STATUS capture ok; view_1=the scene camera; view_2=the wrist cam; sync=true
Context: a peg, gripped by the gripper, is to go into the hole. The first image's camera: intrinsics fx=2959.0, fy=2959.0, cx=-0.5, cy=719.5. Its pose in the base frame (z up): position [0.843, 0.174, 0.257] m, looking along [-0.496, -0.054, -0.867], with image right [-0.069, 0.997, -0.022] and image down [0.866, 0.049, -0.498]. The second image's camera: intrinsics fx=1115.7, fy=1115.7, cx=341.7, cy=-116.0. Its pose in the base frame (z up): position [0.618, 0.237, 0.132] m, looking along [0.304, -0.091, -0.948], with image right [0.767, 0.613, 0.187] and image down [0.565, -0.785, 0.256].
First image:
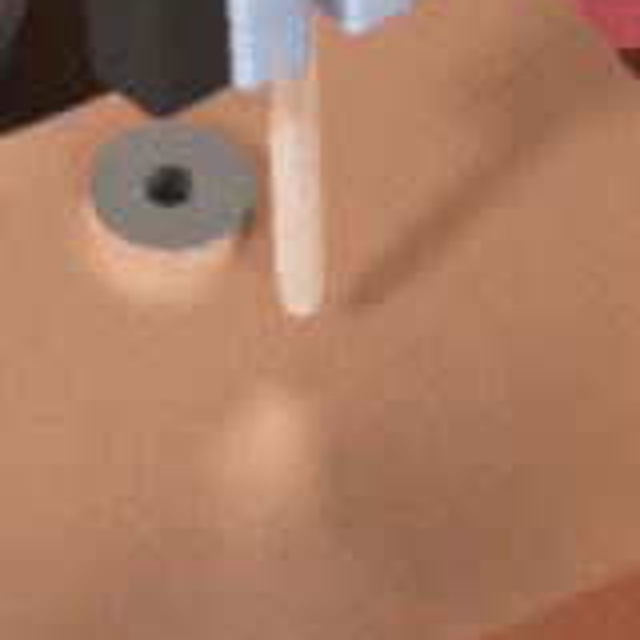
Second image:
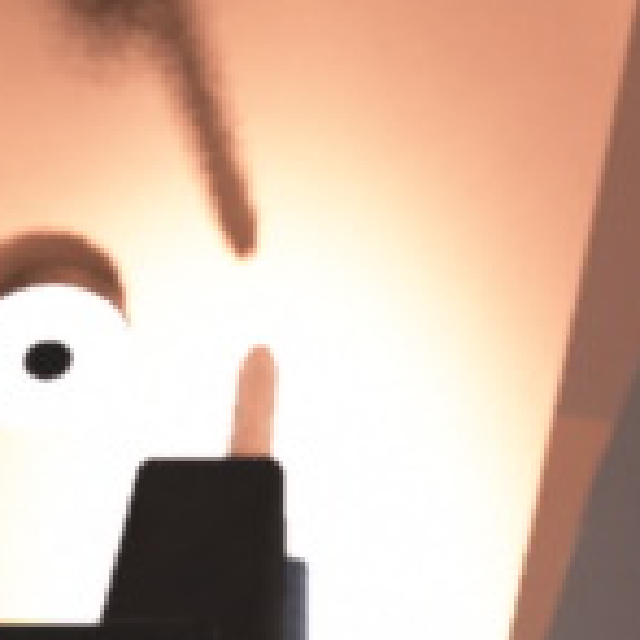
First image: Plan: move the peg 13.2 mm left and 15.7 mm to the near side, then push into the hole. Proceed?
No. That move goes the wrong way. Tilt the peg's tail end 6° right and 9° to the near side, pivoting on its tip. Shift the peg 13.2 mm left and 15.7 mm to the far side. Then push it straight in.
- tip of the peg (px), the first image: (301,304)
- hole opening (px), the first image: (169,185)
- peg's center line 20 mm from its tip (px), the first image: (294,135)
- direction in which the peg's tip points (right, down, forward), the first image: [0.11, 0.63, 0.77]
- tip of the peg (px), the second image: (260,354)
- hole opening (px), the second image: (48,360)
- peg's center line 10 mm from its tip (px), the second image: (252,426)
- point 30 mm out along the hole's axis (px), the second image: (22,634)
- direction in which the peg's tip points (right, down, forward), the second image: [0.00, -0.24, 0.97]
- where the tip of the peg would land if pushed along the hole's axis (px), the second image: (257,335)
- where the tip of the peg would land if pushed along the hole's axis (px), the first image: (299,324)
